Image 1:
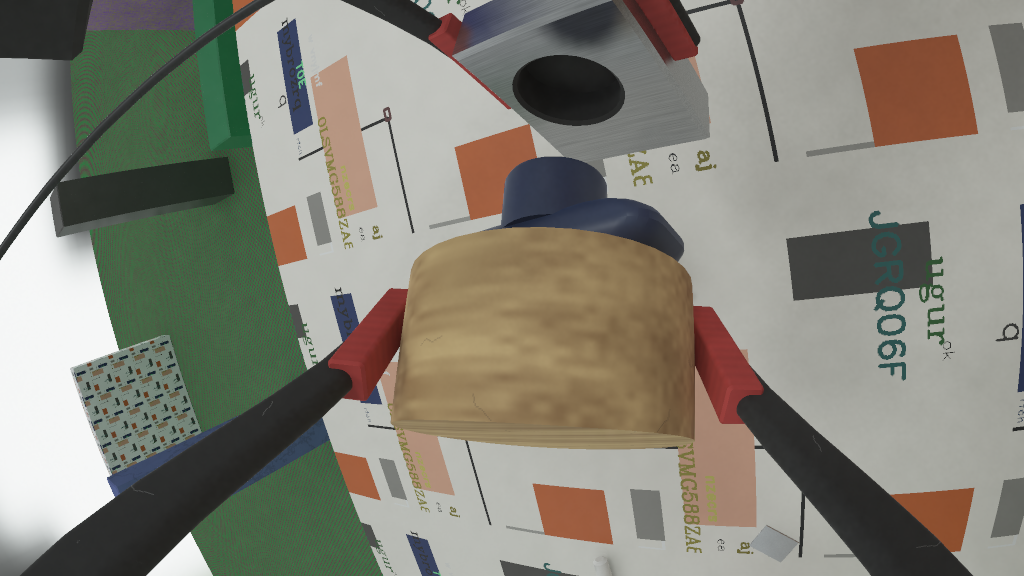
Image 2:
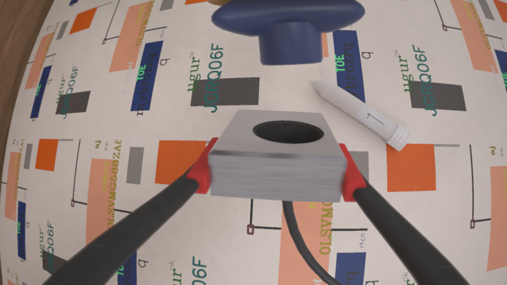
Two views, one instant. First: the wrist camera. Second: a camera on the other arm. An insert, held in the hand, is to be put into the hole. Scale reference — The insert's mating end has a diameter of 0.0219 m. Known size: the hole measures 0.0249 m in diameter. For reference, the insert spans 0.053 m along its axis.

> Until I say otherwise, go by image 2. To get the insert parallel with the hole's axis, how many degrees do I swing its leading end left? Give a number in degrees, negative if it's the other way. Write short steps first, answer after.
Leading end at (291, 62)
20 mm back along its center line: (287, 6)
If it were straight, that would be at (293, 6)
The difference has a component of 5.6 px left
At about 2.91 px/mm, that's 5.6 / 2.91 = 1.9 mm
Its tail end leans asin(1.9 / 20) = 5° that way, so its leading end points right
Answer: +5

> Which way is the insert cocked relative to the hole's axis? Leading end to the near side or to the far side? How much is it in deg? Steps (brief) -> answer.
If it were straight, the insert would be seen about 86° from end-on
It's seen about 86° from end-on
Its tail end leans 86 - 86 = 0°
Answer: 0°
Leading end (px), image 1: (556, 183)
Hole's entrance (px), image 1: (568, 93)
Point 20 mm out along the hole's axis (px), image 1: (558, 163)
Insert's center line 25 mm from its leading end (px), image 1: (550, 293)
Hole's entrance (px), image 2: (288, 130)
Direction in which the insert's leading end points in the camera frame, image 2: [0.08, 0.93, 0.35]
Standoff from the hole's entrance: 25.1 mm
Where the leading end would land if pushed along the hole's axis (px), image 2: (288, 130)
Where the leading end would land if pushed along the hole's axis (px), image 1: (568, 93)
